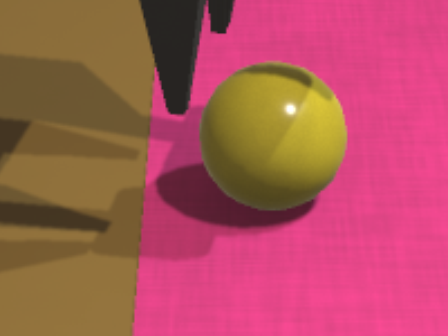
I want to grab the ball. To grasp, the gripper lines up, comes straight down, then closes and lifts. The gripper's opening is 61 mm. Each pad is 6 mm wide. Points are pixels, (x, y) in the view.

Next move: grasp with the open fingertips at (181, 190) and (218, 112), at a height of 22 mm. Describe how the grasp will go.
A finger catches its edge, and pushes it aside.
